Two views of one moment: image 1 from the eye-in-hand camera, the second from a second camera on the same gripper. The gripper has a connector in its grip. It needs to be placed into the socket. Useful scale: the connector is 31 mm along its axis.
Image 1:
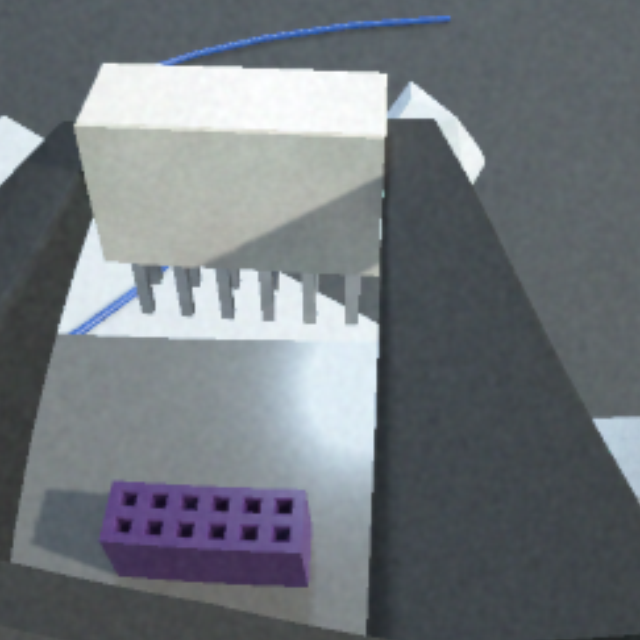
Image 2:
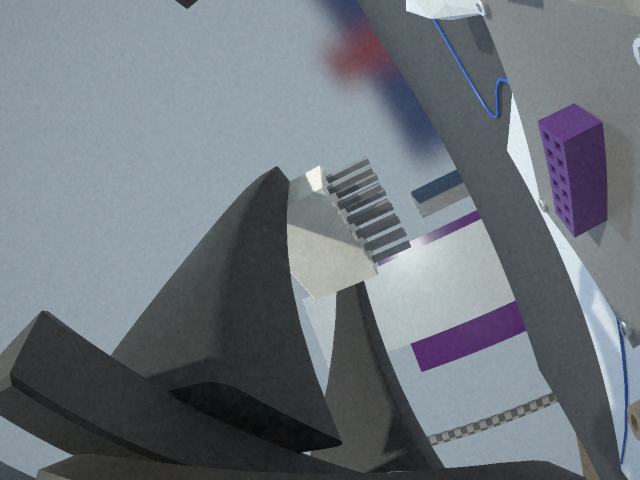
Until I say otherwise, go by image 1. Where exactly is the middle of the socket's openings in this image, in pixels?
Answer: (202, 516)

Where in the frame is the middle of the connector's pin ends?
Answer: (251, 300)

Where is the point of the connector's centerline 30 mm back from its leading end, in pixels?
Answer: (234, 106)

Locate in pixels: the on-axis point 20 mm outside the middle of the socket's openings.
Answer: (177, 444)

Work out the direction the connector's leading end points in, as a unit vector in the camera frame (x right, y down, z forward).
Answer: [-0.07, 0.78, 0.62]

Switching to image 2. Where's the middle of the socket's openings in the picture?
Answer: (559, 182)

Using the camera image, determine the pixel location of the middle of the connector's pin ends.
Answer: (390, 203)

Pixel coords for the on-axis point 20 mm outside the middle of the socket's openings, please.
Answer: (494, 214)

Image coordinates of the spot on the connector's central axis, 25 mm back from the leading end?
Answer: (305, 243)

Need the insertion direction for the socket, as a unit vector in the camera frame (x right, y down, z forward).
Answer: [0.84, -0.41, -0.35]

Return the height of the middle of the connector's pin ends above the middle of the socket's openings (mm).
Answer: 43.1 mm

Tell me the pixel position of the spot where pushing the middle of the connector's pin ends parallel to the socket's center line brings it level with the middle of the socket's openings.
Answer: (539, 130)

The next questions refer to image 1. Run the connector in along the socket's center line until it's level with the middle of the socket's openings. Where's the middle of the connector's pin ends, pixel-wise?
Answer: (286, 486)

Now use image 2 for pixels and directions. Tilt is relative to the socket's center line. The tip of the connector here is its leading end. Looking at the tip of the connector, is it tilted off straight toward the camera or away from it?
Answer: Away

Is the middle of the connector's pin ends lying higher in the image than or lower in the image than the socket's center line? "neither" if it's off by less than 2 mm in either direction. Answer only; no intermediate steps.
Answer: Higher

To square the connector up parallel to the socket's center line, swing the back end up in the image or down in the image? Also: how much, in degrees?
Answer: Down, 1°

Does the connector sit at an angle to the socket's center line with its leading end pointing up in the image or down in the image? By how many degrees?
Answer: Down, 1°

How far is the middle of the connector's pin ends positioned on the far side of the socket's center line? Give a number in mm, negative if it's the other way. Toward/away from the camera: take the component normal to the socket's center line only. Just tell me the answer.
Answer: -3.4

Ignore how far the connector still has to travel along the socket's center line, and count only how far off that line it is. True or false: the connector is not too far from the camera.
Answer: True

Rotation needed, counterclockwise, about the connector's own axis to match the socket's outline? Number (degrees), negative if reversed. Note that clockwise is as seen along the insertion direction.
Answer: 0

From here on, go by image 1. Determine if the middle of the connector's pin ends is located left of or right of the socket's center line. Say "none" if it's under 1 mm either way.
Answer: Right

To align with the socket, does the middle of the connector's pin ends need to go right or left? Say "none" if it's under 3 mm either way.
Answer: Left
